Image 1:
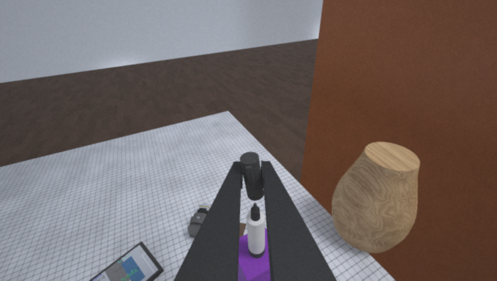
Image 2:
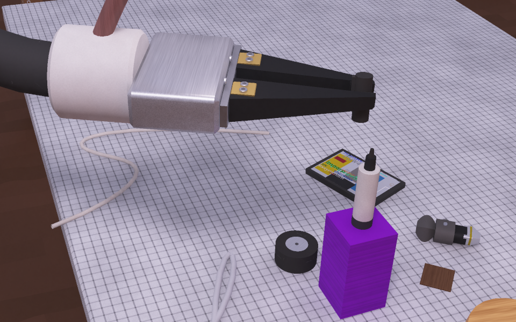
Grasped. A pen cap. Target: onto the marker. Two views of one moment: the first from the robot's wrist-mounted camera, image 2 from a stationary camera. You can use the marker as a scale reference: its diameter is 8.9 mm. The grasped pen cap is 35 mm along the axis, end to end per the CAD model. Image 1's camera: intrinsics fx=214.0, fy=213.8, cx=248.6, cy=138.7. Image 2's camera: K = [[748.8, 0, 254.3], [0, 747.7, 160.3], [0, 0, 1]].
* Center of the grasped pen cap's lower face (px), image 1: (255, 194)
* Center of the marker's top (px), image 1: (254, 204)
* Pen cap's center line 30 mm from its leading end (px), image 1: (250, 163)
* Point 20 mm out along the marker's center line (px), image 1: (254, 187)
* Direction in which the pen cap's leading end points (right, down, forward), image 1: [0.13, 0.82, 0.56]
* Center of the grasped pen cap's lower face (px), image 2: (359, 119)
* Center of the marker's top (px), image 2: (372, 148)
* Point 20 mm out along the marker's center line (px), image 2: (375, 126)
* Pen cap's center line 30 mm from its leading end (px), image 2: (363, 82)
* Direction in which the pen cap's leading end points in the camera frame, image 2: [-0.02, 0.88, 0.48]
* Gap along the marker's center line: 26 mm
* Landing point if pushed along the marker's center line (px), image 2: (356, 148)
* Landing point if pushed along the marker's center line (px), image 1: (256, 215)
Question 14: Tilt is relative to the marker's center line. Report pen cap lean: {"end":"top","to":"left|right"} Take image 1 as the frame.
{"end":"top","to":"left"}
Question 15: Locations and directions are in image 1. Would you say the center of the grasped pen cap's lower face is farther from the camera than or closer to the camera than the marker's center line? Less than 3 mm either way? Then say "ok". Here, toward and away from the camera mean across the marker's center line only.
Closer
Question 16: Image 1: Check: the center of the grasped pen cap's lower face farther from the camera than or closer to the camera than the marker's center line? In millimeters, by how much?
Closer, 12 mm
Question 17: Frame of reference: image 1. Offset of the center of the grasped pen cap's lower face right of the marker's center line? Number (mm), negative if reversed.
1
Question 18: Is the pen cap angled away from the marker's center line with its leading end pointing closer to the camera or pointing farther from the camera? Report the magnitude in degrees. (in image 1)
Farther, 1°
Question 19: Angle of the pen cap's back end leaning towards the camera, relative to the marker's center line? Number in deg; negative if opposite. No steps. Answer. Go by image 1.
1
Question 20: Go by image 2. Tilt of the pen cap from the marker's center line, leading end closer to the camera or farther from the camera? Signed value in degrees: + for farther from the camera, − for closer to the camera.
-5
